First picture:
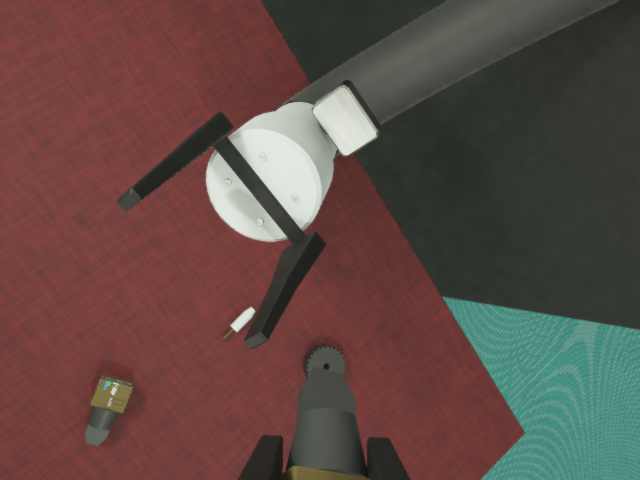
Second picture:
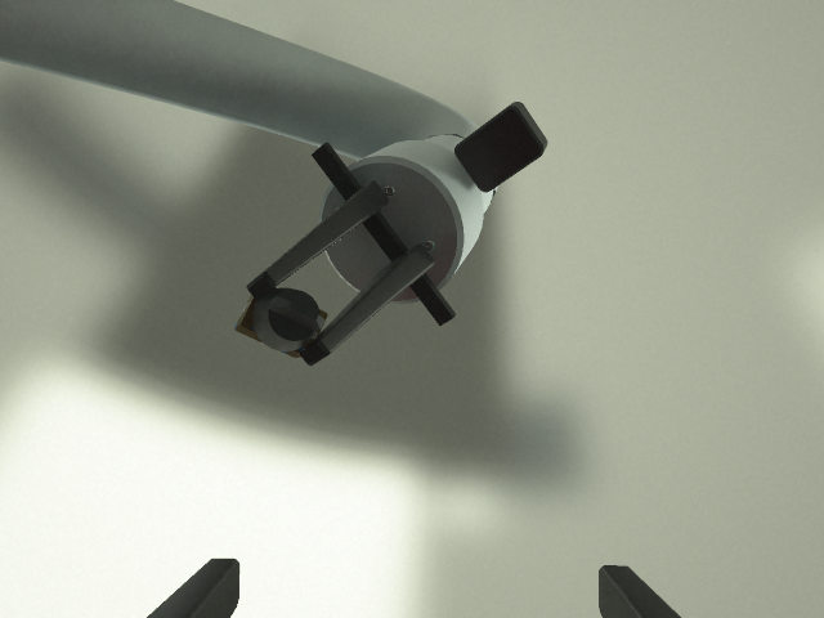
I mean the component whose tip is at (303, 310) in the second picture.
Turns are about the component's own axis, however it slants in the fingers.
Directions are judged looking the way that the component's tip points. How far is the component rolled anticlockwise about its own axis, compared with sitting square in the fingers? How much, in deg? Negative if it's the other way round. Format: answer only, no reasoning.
-26.3
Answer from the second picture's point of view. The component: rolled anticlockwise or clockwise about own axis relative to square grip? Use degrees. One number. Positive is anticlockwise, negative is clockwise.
26.3
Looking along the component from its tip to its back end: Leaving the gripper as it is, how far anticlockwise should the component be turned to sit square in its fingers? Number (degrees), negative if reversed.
-26.3
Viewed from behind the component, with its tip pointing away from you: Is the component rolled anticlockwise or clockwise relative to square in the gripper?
Clockwise
